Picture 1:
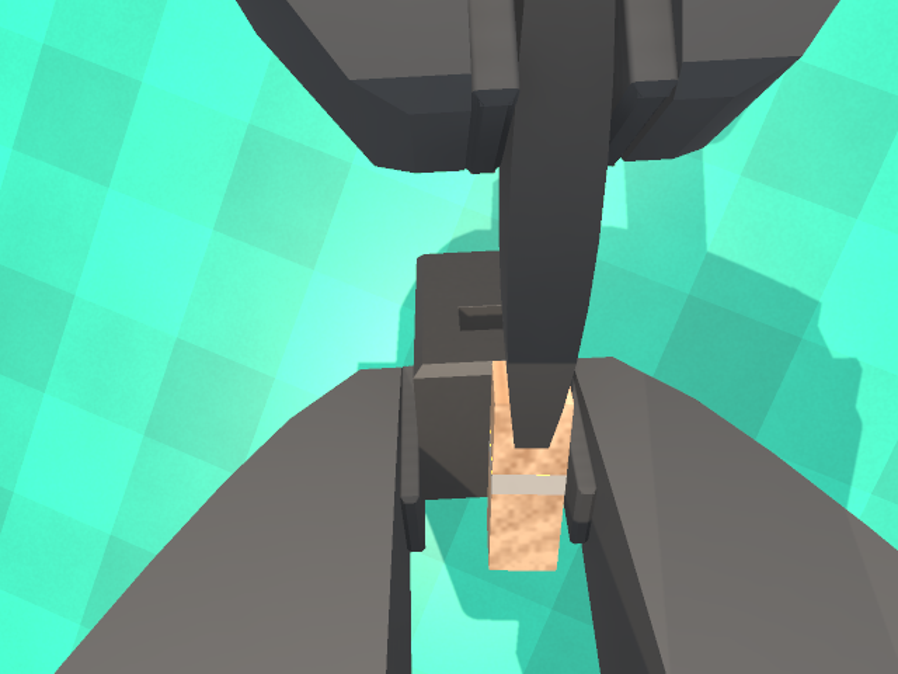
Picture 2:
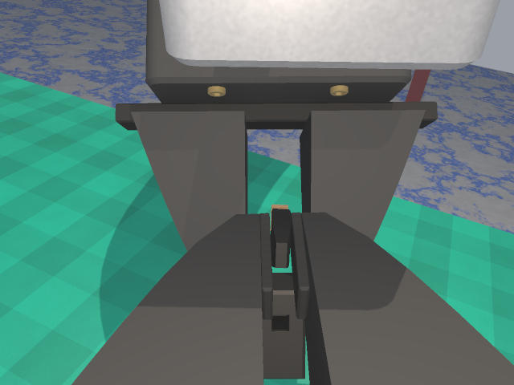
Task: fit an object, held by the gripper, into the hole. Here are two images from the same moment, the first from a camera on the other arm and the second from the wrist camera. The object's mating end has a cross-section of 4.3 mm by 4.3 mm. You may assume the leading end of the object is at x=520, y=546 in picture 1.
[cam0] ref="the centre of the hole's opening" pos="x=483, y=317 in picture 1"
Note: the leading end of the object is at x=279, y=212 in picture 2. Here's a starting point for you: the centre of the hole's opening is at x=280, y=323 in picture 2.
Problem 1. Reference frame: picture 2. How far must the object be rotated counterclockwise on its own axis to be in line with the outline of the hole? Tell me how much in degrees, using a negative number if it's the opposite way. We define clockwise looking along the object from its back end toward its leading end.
2
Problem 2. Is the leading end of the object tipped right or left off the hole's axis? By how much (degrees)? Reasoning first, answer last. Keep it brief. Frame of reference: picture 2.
Leading end at x=279, y=212
30 mm back along its center line: x=280, y=240
If it were straight, that would be at x=287, y=240
The difference has a component of 6.3 px left
At about 5.12 px/mm, that's 6.3 / 5.12 = 1.2 mm
Its back end leans asin(1.2 / 30) = 2° that way, so its leading end points right
Answer: Right, 2°
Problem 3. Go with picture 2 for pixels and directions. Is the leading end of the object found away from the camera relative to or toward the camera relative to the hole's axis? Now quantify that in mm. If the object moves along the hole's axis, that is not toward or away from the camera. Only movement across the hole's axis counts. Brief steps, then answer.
Picture 2: leading end at x=279, y=212, hole at x=280, y=323
Picture 1: leading end at x=520, y=546, hole at x=483, y=317
Let g be the gap along the axis, d the offset away from picture 2's camera, and s the offset to the right in picture 2
s ≈ 4.5 mm
In picture 2 it looks -28.0 mm out along the axis: 0.42 g + 0.9 d - 0.04 s = -28.0
In picture 1 it looks -15.1 mm out along the axis: 0.87 g + 0.48 d - 0.1 s = -15.1
Solving: g = 0.3 mm, d = -31.0 mm
Answer: Toward, 31.0 mm
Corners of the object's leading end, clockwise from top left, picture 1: x=486, y=522, x=549, y=522, x=556, y=572, x=488, y=571
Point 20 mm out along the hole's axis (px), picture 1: x=478, y=120
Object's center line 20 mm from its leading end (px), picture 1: x=538, y=270
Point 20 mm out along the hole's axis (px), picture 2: x=285, y=361
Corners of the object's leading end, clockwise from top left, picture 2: x=271, y=204, x=287, y=204, x=287, y=220, x=271, y=219
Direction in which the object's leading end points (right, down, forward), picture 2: [0.04, -0.13, 0.99]
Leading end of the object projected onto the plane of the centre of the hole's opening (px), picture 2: x=279, y=212
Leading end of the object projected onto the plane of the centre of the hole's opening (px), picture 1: x=520, y=550
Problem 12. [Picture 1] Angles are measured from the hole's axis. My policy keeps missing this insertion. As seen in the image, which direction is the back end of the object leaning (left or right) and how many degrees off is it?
Right, 2 degrees
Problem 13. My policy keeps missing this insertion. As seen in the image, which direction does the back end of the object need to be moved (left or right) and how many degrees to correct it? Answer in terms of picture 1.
Left, 2 degrees
